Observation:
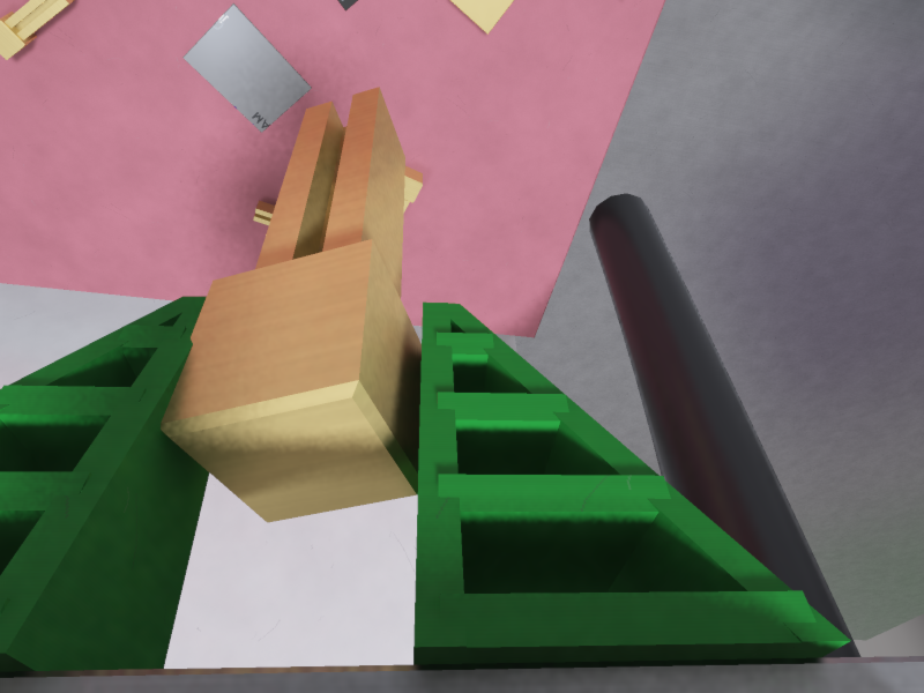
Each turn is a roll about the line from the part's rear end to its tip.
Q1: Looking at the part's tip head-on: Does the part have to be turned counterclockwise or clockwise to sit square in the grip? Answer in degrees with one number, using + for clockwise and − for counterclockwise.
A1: -18.7
